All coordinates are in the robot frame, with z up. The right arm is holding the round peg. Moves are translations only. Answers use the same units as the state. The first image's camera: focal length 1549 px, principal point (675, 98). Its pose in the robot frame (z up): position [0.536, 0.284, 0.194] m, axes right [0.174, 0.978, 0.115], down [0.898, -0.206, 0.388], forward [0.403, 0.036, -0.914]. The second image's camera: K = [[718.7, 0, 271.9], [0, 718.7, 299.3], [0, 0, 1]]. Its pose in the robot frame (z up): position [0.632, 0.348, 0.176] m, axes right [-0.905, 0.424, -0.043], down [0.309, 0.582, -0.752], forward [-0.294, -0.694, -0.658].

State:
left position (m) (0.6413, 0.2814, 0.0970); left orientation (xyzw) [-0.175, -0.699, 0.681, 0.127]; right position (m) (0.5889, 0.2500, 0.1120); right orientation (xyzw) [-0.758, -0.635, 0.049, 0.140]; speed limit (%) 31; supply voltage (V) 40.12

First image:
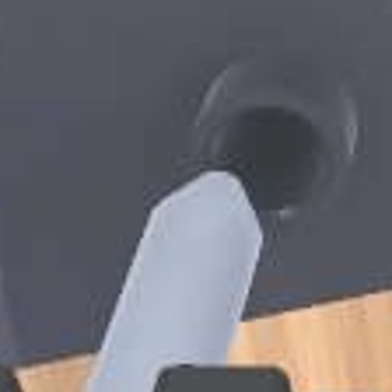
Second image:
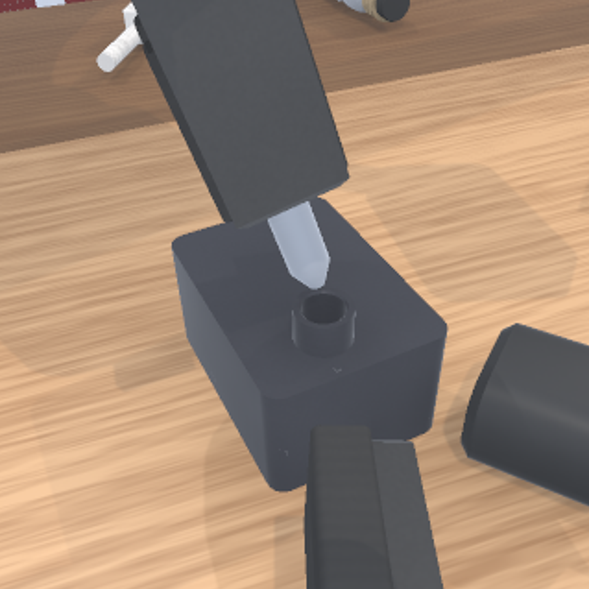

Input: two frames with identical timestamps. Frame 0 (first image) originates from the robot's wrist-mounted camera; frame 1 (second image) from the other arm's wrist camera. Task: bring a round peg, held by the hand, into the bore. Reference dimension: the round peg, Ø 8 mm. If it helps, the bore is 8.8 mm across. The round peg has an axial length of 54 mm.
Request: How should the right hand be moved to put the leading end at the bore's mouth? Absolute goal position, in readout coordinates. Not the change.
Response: (0.5891, 0.2532, 0.1085)

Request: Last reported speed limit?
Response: 31%

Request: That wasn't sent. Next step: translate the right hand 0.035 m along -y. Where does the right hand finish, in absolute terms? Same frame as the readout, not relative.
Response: (0.5889, 0.2150, 0.1120)
